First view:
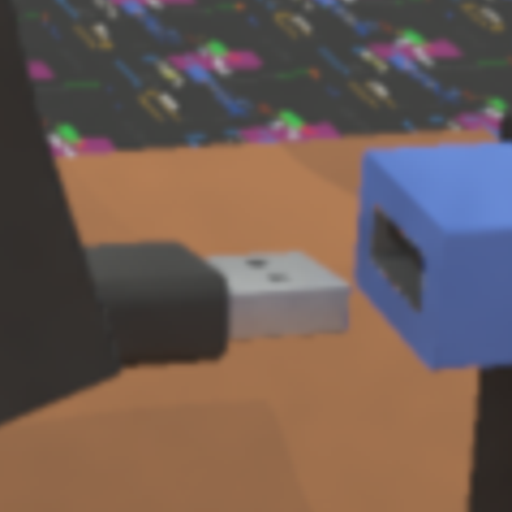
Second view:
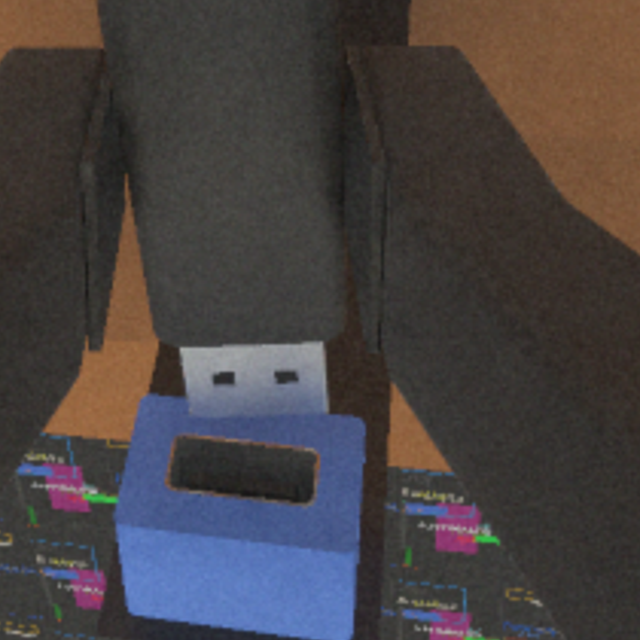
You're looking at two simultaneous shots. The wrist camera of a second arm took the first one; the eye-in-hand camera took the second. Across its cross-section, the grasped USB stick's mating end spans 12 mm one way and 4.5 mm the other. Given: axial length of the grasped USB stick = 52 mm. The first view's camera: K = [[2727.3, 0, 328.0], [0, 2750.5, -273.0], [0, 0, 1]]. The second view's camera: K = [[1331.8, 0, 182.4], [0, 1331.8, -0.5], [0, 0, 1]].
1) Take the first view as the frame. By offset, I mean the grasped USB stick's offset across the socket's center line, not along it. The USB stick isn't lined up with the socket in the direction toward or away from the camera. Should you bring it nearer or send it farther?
Nearer
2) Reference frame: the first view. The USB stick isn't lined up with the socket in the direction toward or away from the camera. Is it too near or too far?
Too far
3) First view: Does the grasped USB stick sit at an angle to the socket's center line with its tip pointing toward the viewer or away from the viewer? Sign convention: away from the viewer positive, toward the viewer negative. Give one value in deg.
+3
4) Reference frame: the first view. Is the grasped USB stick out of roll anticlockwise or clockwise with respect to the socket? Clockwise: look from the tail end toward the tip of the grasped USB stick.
Anticlockwise
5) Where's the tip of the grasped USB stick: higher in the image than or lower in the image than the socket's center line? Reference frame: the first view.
Lower
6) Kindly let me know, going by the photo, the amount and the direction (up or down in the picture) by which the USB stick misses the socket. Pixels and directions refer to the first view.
Down, 2.6 mm
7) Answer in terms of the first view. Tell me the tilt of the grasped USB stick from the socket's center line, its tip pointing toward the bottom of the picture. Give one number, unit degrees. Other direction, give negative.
+1
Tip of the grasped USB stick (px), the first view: [324, 291]
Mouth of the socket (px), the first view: [397, 257]
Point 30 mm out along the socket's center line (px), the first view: [80, 278]
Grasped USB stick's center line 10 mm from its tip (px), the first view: [222, 297]
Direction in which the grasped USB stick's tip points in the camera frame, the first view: [0.92, 0.02, 0.38]
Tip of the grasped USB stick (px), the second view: [258, 395]
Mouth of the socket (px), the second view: [242, 469]
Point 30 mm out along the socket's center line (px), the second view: [234, 238]
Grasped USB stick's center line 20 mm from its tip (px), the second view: [243, 243]
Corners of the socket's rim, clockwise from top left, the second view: [177, 435], [317, 451], [312, 505], [167, 487]
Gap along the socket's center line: 6.4 mm
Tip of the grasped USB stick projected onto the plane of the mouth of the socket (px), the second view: [259, 438]
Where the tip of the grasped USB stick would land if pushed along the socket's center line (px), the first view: [390, 286]
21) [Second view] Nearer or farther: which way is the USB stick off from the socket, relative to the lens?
Farther
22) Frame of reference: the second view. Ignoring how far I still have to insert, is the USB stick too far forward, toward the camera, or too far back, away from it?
It's too far back.
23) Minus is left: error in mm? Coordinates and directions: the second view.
1.6 mm
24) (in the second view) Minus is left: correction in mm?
-1.6 mm
